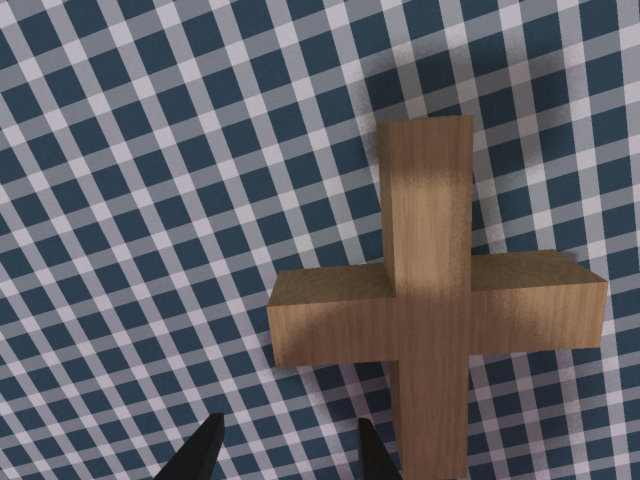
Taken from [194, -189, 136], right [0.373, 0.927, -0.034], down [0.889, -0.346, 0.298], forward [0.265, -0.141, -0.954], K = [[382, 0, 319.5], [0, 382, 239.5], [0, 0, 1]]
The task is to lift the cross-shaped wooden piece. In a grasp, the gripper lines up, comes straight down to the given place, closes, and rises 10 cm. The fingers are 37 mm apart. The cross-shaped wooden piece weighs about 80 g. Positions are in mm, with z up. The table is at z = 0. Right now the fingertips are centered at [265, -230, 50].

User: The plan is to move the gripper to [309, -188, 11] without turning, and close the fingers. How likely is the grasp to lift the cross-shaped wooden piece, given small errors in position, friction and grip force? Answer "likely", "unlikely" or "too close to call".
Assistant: too close to call
